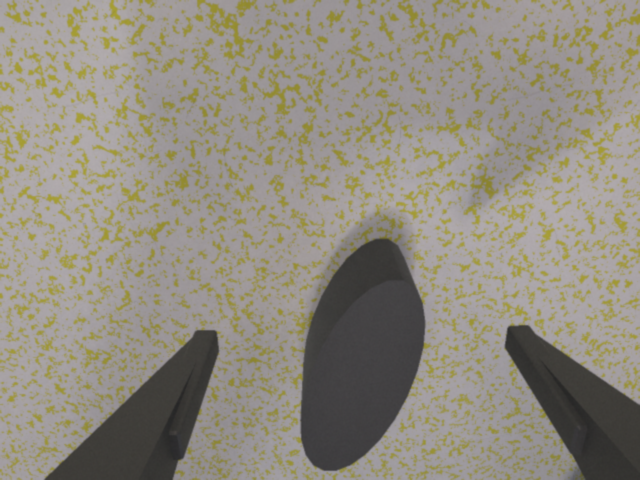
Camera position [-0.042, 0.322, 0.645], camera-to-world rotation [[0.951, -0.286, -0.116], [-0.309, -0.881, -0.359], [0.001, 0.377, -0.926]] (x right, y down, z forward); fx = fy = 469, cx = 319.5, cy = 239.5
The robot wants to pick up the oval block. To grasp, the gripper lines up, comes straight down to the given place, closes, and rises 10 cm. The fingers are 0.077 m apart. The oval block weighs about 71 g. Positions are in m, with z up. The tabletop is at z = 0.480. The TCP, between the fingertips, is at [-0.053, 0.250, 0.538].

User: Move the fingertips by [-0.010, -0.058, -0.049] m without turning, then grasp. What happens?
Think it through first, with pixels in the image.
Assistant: Open fingertips: [275, 391] and [461, 389]
Their height above the table: 0.009 m
Way in: clear.
The fingers overlap it by 0.026 m from their tips.
Width at the pads: 0.029 m
Once gripped, the pads press on it about 15° from head-on.
Weight: about 71 g
Center of mass: [356, 354], 0.025 m horizontally from the middle of where it's gripped
The pads can hold that.
Answer: It's held firmly, and lifts cleanly.
